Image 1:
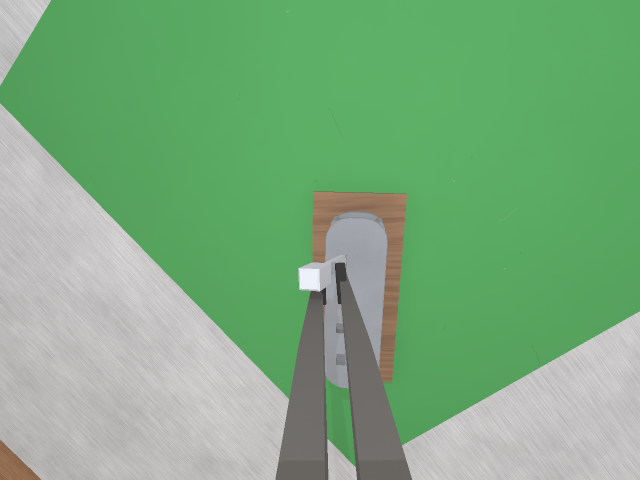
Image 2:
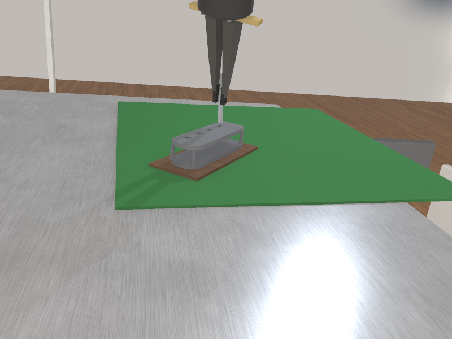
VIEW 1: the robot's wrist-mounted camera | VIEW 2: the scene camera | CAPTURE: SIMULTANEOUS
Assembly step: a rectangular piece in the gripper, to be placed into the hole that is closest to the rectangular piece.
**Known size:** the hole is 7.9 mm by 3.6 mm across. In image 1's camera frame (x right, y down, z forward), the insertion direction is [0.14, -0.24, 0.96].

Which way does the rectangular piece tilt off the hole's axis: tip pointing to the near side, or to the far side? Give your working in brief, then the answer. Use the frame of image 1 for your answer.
Tip at (343, 260)
50 mm back along its center line: (319, 273)
If it were straight, that would be at (336, 289)
The difference has a component of 10.5 px to the near side
At about 1.78 px/mm, that's 10.5 / 1.78 = 5.9 mm
Its rear end leans asin(5.9 / 50) = 7° that way, so its tip points to the far side
Answer: Far side

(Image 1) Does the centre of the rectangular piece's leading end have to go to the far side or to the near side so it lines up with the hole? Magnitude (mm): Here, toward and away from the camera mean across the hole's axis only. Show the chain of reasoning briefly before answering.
Image 1: tip at (343, 260), hole at (343, 260)
Image 2: tip at (220, 122), hole at (219, 126)
Let g be the gap along the axis, d the offset away from image 1's camera, and s the offset to the right in image 1
s ≈ -0.4 mm
In image 1 it looks 0.1 mm out along the axis: 0.31 g + 0.95 d = 0.1
In image 2 it looks 4.9 mm out along the axis: 0.97 g - 0.2 d - 0.16 s = 4.9
Solving: g = 4.7 mm, d = -1.4 mm
Answer: Far side, 1.4 mm

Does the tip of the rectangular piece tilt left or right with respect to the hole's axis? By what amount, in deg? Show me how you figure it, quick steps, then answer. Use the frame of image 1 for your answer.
Tip at (343, 260)
50 mm back along its center line: (319, 273)
If it were straight, that would be at (336, 289)
The difference has a component of 20.1 px left
At about 1.92 px/mm, that's 20.1 / 1.92 = 10.5 mm
Its rear end leans asin(10.5 / 50) = 12° that way, so its tip points right
Answer: Right, 12°
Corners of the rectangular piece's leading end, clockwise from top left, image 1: (340, 254), (345, 254), (345, 266), (341, 265)
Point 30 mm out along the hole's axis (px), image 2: (221, 104)
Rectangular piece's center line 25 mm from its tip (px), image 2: (220, 104)
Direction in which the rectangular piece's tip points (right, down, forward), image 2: [-0.01, 0.99, 0.14]
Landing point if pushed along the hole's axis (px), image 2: (220, 125)
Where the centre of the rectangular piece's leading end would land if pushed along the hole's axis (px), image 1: (343, 258)

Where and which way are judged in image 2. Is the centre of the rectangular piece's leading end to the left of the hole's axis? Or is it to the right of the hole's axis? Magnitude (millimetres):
Right, 0.6 mm

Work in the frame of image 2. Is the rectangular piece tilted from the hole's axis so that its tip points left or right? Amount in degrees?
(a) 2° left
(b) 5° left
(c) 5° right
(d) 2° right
c

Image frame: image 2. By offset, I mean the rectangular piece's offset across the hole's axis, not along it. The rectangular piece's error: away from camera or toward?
Away from the camera.

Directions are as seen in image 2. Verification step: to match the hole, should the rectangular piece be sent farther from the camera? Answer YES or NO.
NO
